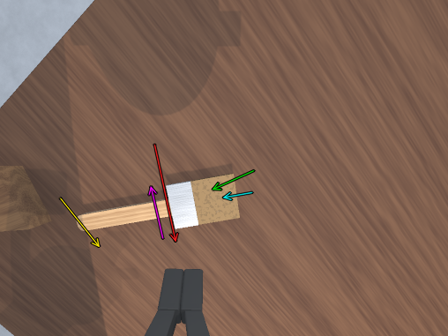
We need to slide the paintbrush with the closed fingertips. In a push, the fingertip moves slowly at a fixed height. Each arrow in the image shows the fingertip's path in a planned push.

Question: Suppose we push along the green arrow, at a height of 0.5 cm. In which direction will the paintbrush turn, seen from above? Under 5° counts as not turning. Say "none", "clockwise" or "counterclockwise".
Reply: none
